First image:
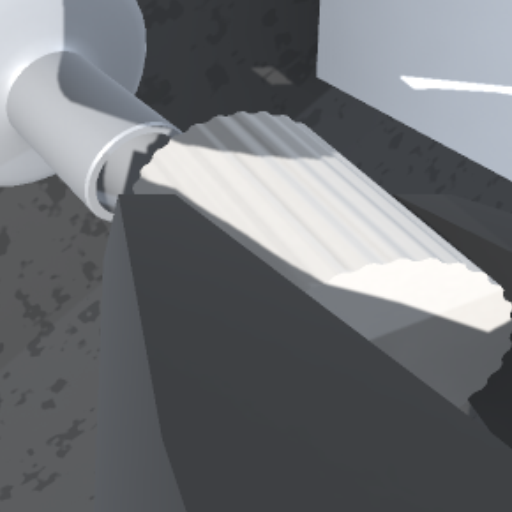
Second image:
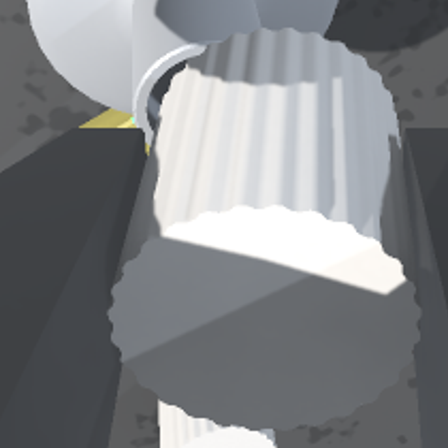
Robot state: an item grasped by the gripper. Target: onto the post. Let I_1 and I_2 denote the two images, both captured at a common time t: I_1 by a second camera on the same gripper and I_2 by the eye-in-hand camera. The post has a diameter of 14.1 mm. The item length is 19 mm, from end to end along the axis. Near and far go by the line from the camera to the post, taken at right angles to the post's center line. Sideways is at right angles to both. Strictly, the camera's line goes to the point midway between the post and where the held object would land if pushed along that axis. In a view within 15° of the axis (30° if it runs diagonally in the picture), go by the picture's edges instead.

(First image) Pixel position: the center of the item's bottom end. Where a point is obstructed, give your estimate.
(229,194)
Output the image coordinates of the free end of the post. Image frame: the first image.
(139,174)
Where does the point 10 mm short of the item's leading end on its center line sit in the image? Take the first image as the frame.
(295,268)
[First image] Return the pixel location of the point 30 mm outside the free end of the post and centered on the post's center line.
(425,431)
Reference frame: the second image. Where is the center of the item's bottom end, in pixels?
(278,127)
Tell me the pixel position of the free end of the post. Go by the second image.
(206,104)
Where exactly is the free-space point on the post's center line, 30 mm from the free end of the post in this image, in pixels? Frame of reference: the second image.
(249,414)
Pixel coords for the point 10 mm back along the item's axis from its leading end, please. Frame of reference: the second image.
(272,217)
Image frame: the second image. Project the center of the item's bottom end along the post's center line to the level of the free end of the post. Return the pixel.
(267,85)
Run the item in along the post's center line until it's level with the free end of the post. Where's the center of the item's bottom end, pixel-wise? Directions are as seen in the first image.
(184,158)
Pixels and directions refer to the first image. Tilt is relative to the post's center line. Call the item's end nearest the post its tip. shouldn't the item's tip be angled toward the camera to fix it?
yes
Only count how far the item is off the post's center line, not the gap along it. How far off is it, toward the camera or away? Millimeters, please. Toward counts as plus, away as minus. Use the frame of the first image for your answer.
-3.7 mm
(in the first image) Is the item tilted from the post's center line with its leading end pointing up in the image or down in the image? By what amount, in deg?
9.2 degrees up
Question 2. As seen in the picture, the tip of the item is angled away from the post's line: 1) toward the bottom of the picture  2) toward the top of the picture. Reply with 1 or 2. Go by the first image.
2
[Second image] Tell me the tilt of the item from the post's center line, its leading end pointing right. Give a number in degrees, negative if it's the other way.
12.7
